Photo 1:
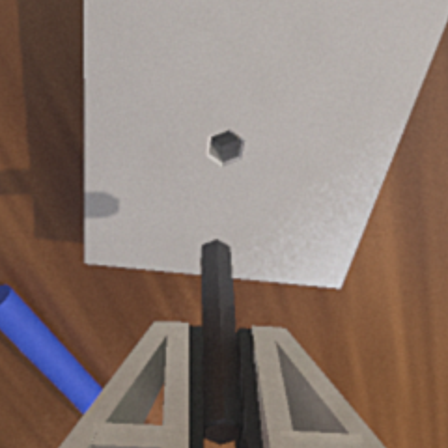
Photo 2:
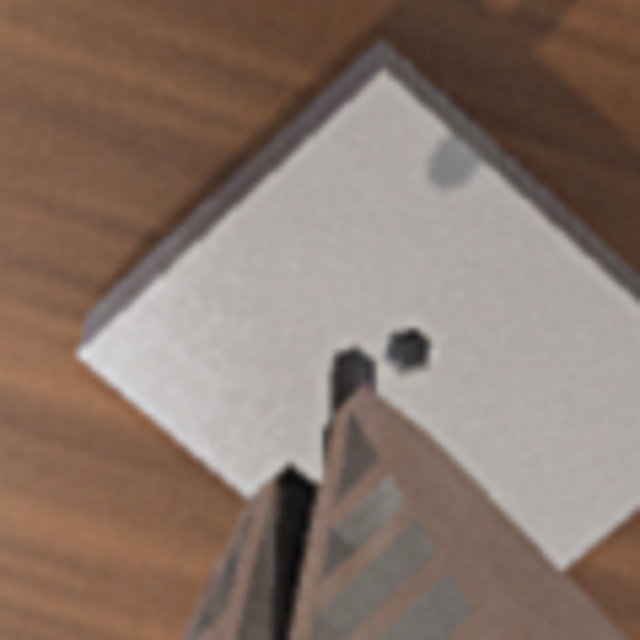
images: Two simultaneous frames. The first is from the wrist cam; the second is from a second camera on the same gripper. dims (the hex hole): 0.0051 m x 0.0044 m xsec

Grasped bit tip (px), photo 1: (215,251)
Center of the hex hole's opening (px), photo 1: (225,148)
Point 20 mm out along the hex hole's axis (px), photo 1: (231,230)
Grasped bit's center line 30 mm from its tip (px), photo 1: (222,434)
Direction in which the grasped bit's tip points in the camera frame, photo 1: [0.01, -0.69, 0.72]
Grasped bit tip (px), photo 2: (352,365)
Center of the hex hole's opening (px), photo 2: (409,350)
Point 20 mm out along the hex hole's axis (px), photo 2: (420,478)
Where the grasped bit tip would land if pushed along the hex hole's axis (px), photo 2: (349,293)
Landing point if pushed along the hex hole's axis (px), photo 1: (213,201)
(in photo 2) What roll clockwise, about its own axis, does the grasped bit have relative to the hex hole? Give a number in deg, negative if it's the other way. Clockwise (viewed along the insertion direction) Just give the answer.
-3
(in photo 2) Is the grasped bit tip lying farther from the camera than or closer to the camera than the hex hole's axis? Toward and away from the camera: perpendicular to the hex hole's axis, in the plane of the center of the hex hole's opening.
Closer
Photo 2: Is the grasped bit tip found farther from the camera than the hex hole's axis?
No
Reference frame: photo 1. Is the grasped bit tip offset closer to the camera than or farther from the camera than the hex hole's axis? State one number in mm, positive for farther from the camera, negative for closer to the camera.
8.6
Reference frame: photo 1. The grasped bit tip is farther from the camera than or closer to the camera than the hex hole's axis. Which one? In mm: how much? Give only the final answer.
Farther, 8.6 mm
